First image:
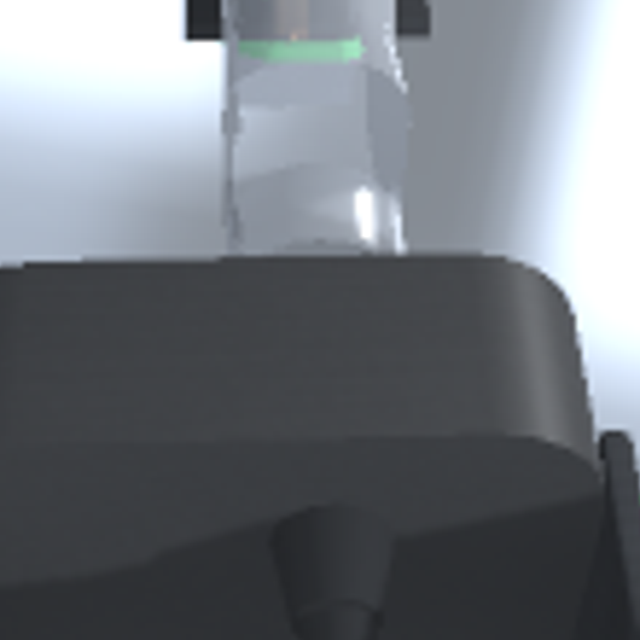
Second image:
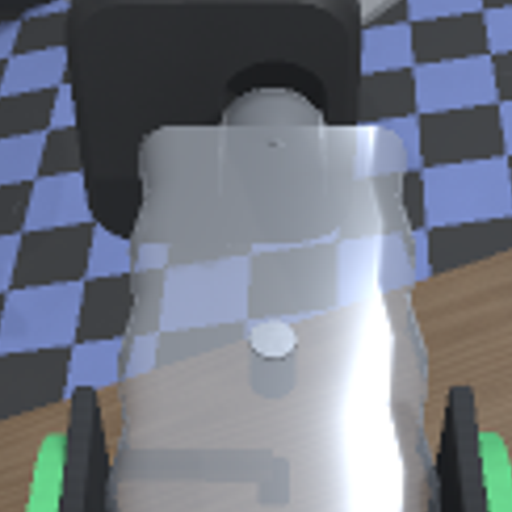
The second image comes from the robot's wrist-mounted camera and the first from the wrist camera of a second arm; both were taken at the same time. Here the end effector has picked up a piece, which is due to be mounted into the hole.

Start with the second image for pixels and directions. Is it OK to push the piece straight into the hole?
Yes. It's lined up and straight, so slide it straight in.
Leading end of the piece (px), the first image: [318, 299]
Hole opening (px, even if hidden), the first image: [320, 344]
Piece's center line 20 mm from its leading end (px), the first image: [307, 107]
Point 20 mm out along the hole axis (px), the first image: [309, 142]
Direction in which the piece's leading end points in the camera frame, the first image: [0.03, 0.74, -0.67]
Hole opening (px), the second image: [274, 103]
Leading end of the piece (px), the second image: [272, 126]
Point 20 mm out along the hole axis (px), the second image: [274, 219]
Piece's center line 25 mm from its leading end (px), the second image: [272, 281]
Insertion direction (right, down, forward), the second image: [-0.03, -0.74, 0.67]
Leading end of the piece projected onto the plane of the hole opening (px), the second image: [272, 103]
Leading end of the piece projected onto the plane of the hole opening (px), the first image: [320, 346]
